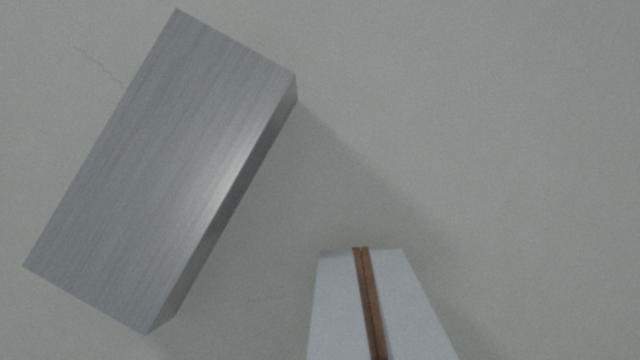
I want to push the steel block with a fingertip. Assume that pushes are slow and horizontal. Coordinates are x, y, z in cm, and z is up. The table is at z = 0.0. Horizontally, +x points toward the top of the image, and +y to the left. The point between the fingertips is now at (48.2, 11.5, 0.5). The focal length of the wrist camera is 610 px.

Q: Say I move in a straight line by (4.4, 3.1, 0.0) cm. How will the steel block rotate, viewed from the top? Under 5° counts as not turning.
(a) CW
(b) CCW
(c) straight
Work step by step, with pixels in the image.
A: The push goes from (359, 272) to (215, 67).
In the image, it goes mostly up.
The center of mass is at (175, 174). Projected to the push's height, it's at (182, 176).
The push's line passes right of the center of mass.
Pushing up, right of the center of mass, turns it counterclockwise.
Answer: b

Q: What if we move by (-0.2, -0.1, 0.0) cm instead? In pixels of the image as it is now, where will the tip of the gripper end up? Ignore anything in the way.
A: (364, 280)

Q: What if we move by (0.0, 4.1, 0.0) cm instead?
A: (163, 274)
